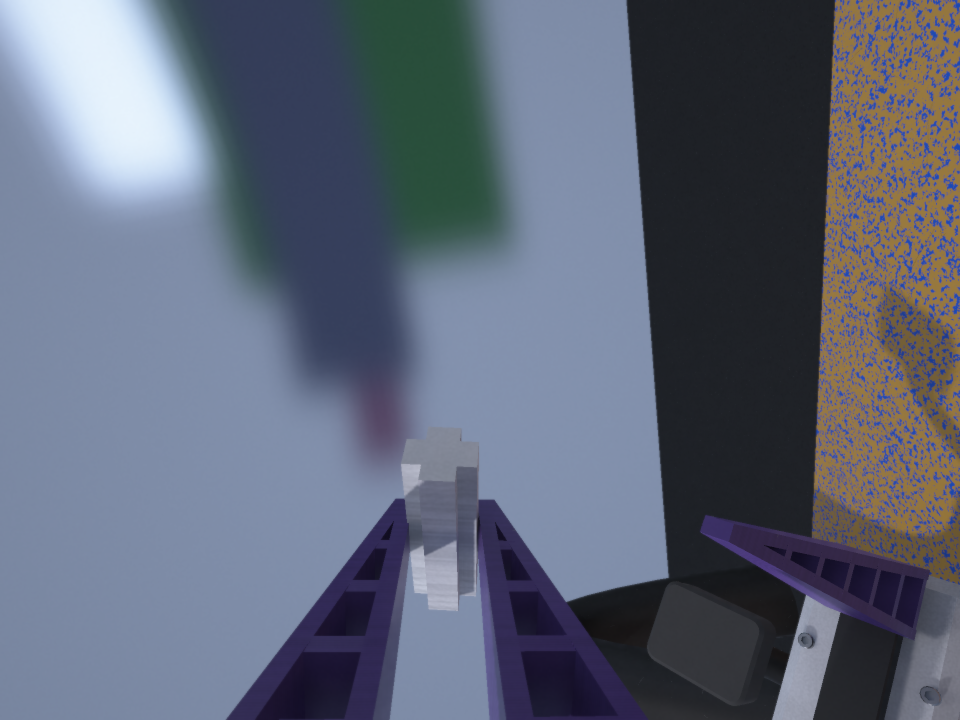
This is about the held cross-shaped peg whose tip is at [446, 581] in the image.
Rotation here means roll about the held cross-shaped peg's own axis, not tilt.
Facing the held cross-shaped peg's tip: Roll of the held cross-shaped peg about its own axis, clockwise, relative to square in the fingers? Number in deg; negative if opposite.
-5
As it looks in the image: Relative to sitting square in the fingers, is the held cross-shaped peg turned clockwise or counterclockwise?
Clockwise
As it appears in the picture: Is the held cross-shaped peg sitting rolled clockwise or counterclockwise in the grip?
Clockwise
